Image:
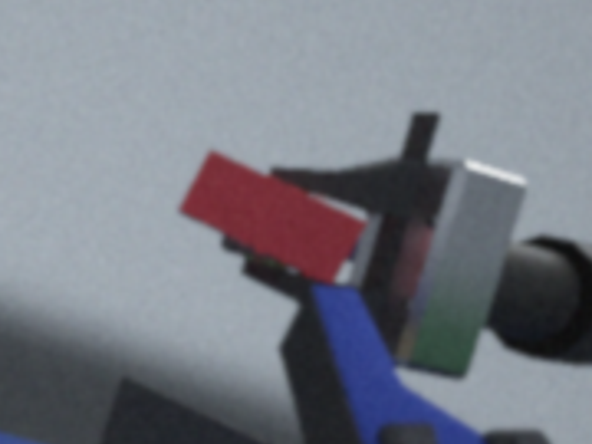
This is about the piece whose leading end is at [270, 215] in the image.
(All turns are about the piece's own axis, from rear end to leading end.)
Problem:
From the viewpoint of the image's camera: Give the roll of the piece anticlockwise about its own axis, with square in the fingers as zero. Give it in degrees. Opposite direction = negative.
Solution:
-12

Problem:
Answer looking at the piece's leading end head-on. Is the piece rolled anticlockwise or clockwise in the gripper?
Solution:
Clockwise

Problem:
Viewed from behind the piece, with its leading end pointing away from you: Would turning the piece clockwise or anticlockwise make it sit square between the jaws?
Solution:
Clockwise

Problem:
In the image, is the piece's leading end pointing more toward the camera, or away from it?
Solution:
Toward

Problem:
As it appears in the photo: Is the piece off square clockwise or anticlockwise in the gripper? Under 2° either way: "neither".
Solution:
Clockwise
